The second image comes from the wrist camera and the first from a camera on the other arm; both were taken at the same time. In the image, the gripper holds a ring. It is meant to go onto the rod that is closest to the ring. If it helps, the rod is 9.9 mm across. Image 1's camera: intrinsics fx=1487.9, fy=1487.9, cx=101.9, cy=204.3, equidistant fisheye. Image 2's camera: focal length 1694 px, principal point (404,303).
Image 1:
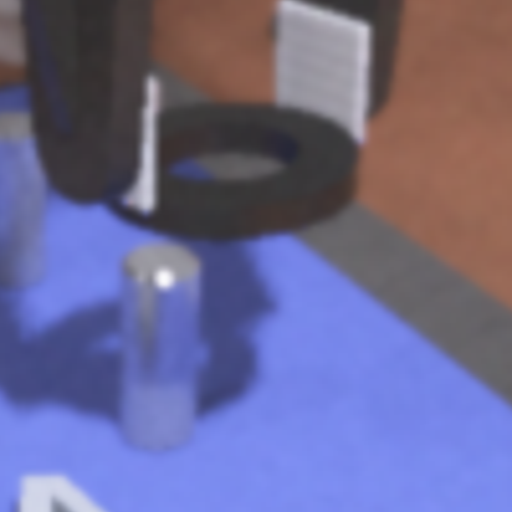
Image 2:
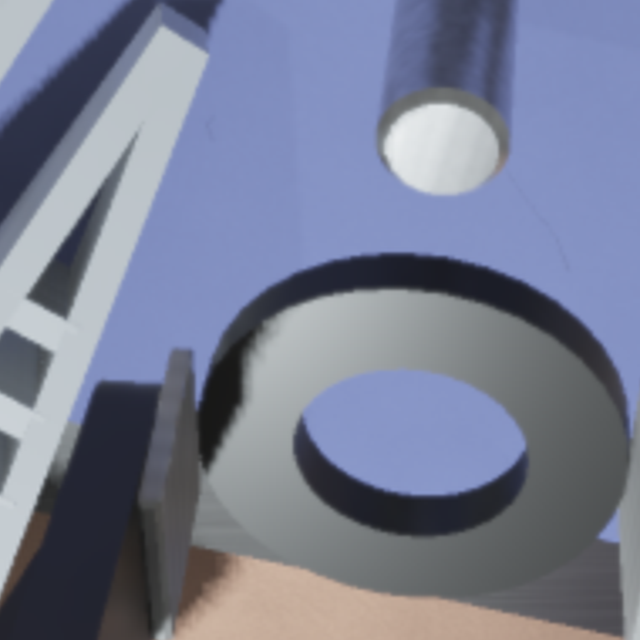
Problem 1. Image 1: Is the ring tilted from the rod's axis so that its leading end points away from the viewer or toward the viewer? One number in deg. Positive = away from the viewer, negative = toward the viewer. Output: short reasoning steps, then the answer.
Leading end at (227,183)
10 mm back along its center line: (225,100)
If it were straight, that would be at (229,101)
The difference has a component of 0.5 px away from the viewer
At about 3.43 px/mm, that's 0.5 / 3.43 = 0.1 mm
Its rear end leans asin(0.1 / 10) = 1° that way, so its leading end points toward the viewer
=> -1
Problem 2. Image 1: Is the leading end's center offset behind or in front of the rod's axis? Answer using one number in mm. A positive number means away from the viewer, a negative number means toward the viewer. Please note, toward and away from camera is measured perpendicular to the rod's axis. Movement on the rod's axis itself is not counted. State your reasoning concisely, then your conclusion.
Image 1: leading end at (227,183), rod at (159,258)
Image 2: leading end at (416,415), rod at (441,150)
Let g be the gap along the axis, d the offset away from image 1's camera, and s the offset to the right in image 1
s ≈ 7.8 mm
In image 1 it looks 8.5 mm out along the axis: 0.88 g + 0.47 d - 0.01 s = 8.5
In image 2 it looks 18.8 mm out along the axis: 0.62 g - 0.61 d + 0.5 s = 18.8
Solving: g = 14.8 mm, d = -9.4 mm
=> -9.4
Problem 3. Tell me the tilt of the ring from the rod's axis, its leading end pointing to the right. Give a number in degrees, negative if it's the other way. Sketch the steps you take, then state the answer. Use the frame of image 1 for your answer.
Leading end at (227,183)
10 mm back along its center line: (225,100)
If it were straight, that would be at (229,101)
The difference has a component of 4.8 px to the left
At about 9.1 px/mm, that's 4.8 / 9.1 = 0.5 mm
Its rear end leans asin(0.5 / 10) = 3° that way, so its leading end points to the right
=> 3
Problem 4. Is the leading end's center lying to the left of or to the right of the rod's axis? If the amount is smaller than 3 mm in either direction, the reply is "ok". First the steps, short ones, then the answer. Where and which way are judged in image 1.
Leading end at (227,183), rod at (159,258)
Gap along the axis ≈ 14.8 mm
Pushed straight on, it lands at (223,297)
Its miss has a component of 65.1 px to the right
Scale that way ≈ 8.34 px/mm
Offset = 65.1 / 8.34 = 7.8 mm
=> Right
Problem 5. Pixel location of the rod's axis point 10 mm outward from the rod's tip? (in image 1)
(160,184)
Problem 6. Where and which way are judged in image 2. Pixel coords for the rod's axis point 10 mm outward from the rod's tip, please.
(432,241)
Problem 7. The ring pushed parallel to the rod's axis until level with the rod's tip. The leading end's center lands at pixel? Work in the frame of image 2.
(430,275)
